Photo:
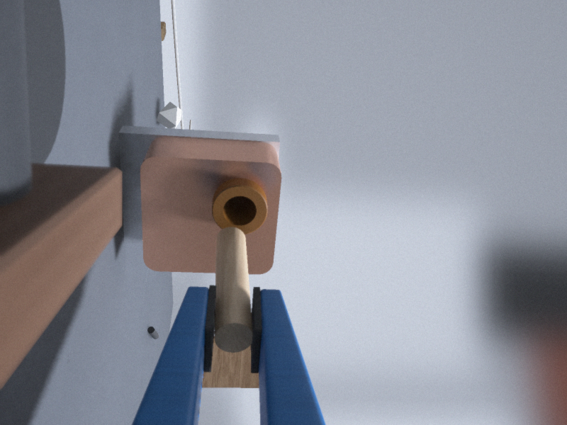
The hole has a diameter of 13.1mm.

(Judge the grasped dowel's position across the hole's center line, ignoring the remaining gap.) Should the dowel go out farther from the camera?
No
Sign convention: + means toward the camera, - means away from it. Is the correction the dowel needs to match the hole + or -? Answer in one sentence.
The correction is +.
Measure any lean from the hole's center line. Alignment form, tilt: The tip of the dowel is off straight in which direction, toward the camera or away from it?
The tip is off straight by 2° toward the camera.
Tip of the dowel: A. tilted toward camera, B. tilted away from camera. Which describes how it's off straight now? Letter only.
A
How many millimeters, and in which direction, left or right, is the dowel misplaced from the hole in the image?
3.6 mm, left
